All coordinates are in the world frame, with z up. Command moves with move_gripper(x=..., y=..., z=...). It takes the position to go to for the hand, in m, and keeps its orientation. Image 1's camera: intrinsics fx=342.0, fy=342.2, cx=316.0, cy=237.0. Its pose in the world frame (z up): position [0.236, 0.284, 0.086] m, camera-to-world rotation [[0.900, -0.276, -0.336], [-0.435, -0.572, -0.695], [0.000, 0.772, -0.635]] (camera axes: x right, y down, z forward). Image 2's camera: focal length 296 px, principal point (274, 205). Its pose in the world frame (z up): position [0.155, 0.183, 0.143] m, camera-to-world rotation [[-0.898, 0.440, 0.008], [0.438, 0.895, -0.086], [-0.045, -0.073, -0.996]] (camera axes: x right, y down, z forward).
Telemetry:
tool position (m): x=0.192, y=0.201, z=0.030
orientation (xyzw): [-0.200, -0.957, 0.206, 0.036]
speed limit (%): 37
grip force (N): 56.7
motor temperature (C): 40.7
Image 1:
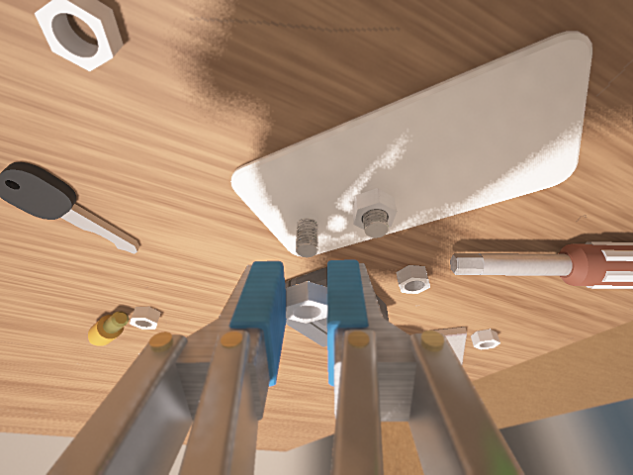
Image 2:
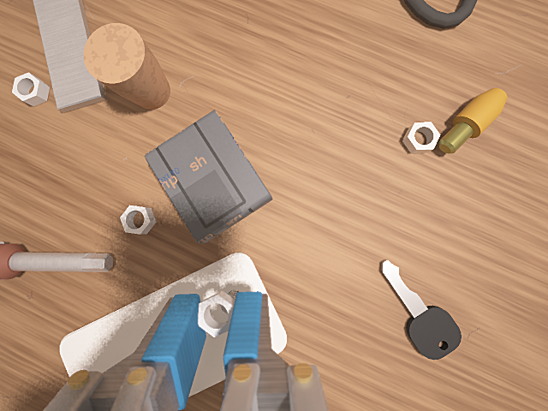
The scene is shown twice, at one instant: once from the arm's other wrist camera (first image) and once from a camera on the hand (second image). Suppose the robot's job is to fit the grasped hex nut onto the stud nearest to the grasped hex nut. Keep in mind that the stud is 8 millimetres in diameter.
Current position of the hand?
x=0.192, y=0.201, z=0.030
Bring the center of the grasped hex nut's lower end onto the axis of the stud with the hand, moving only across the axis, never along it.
move_gripper(x=0.193, y=0.203, z=0.030)
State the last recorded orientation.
[-0.200, -0.957, 0.206, 0.036]
